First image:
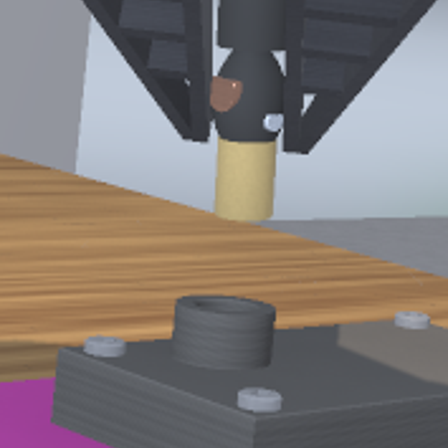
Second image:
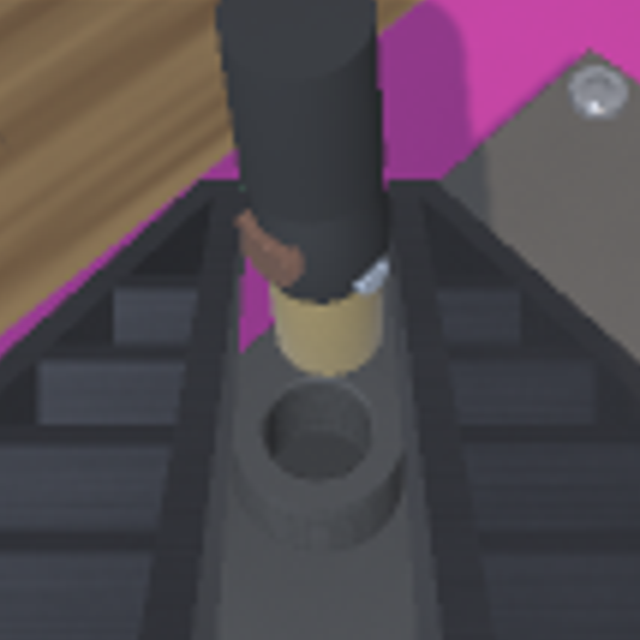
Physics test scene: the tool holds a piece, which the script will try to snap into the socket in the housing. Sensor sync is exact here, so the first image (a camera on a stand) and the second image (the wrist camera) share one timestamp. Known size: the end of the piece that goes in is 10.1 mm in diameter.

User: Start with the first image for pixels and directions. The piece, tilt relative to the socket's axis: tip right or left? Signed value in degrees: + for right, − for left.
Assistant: 3
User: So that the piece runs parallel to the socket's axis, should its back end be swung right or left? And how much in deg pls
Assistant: Right, 3°
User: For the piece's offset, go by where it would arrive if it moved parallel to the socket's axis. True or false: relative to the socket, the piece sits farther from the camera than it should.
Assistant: True
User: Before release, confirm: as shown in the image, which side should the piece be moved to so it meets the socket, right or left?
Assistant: Left
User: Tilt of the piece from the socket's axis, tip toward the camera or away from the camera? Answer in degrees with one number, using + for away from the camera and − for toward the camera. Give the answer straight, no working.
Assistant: 4
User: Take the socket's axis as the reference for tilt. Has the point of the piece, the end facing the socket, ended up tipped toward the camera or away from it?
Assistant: Away from it
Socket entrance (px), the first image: [226, 304]
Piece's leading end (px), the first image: [243, 215]
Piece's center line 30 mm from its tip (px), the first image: [253, 41]
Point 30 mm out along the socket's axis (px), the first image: [244, 130]
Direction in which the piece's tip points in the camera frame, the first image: [-0.06, 0.99, 0.10]
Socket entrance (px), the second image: [318, 426]
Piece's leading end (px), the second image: [329, 328]
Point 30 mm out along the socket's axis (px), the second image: [313, 252]
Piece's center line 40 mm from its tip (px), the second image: [303, 84]
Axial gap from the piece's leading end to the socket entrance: 15 mm
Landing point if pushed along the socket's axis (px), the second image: [331, 413]
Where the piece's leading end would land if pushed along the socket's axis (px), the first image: [234, 304]
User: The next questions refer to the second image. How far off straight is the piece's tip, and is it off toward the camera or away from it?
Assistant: 4°, away from the camera
